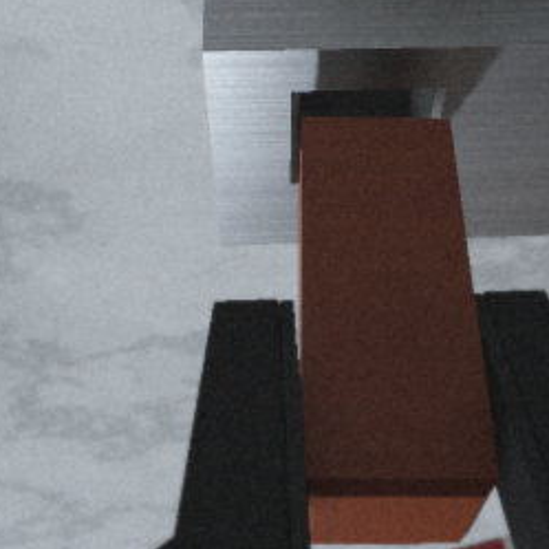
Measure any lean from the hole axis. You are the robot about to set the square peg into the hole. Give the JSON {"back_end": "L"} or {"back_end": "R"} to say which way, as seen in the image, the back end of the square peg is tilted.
{"back_end": "L"}
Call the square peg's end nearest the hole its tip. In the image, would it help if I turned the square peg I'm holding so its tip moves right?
No
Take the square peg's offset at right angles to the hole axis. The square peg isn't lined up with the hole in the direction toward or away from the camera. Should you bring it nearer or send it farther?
Farther
